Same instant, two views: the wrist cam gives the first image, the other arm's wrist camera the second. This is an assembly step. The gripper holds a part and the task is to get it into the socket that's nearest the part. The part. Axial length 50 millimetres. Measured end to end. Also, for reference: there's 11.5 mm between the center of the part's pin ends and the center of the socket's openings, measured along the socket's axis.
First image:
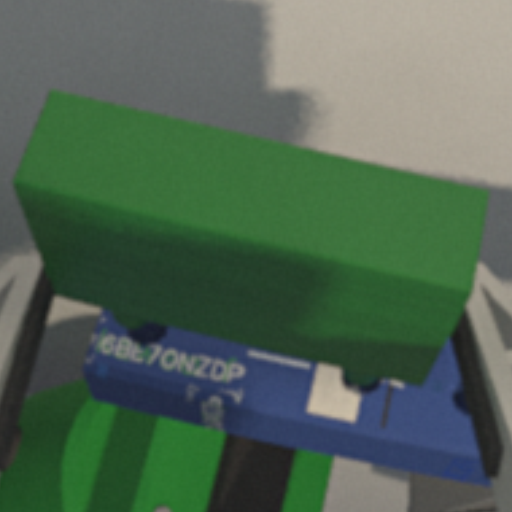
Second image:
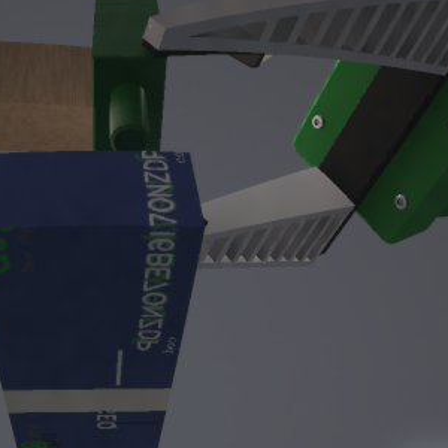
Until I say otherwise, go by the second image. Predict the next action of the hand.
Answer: Move the part 3 mm left and 1 mm away from the camera. Then push it straight in.
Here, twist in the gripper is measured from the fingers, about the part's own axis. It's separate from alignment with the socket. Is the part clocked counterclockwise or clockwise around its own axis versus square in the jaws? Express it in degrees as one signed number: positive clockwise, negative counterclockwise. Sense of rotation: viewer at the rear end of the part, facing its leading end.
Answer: 13.6
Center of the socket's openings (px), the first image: (253, 350)
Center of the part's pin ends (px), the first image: (245, 339)
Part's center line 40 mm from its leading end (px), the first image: (250, 224)
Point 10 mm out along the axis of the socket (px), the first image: (254, 327)
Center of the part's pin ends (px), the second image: (127, 223)
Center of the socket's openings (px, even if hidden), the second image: (113, 272)
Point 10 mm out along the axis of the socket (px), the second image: (111, 232)
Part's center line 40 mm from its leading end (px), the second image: (124, 110)
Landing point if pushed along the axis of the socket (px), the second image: (130, 269)
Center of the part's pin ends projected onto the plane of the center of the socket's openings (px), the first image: (244, 365)
